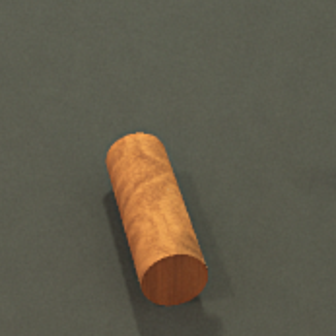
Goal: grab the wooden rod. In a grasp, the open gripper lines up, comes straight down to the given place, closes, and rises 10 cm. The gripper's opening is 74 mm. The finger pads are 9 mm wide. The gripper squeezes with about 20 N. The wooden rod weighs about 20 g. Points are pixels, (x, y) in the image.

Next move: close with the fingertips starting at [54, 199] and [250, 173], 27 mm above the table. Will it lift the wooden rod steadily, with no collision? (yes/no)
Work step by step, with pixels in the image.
Way in: clear.
Between the pads: nothing. They close 2 mm short of it.
Answer: no
